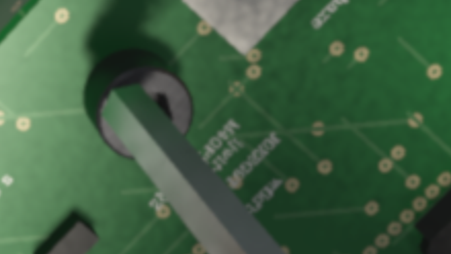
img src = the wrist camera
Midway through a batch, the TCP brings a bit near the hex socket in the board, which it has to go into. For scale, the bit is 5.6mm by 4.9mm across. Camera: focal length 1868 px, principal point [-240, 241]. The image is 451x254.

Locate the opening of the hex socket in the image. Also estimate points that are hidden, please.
[145, 115]

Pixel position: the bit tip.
[127, 107]

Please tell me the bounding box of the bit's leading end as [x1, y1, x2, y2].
[101, 83, 152, 131]

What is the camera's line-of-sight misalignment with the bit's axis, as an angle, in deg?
25.7

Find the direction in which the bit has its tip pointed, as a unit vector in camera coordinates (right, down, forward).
[-0.10, -0.40, 0.91]

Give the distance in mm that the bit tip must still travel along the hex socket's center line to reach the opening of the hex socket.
6 mm

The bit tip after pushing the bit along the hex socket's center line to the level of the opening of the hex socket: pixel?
[115, 92]

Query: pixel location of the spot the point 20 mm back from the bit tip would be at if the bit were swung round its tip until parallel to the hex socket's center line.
[174, 171]

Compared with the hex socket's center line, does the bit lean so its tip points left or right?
Left

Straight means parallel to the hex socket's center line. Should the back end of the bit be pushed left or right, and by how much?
Left, 3.5°

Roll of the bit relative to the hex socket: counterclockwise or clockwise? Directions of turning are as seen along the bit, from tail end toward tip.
Counterclockwise

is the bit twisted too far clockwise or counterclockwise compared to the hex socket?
counterclockwise

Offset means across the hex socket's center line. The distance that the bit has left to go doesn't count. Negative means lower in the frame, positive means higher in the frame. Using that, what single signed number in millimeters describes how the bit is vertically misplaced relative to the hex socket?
+3 mm

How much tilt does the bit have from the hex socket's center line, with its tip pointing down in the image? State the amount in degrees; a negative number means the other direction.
-2.7

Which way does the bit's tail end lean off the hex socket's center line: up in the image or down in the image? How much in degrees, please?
2.7° down
